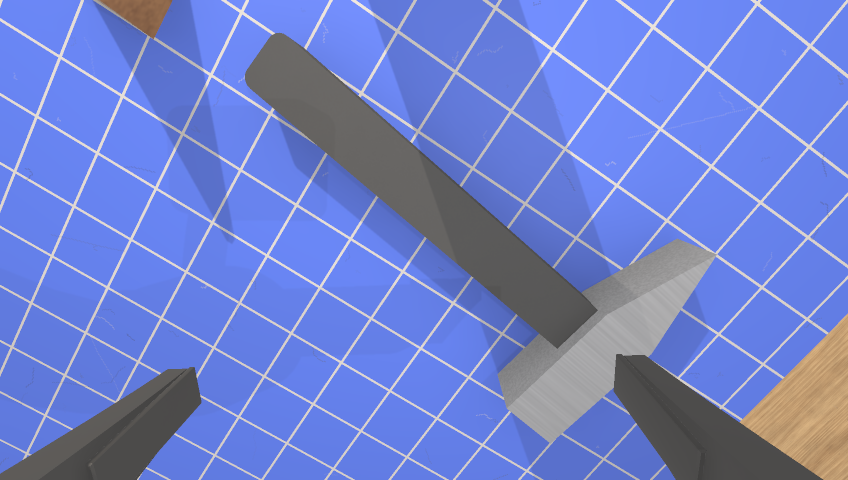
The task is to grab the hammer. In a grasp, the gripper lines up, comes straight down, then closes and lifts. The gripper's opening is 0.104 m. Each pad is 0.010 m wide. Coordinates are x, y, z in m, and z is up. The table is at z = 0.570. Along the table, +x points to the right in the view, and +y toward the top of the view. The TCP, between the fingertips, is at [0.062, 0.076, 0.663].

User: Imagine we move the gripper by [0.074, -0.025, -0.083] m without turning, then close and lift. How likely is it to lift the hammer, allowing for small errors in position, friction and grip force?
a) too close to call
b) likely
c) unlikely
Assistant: a

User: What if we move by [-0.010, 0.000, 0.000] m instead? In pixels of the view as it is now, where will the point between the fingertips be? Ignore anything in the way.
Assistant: [364, 378]

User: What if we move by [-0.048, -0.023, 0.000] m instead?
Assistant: [224, 452]

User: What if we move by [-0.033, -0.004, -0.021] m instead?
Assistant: [300, 350]

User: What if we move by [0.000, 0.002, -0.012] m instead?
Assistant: [406, 346]
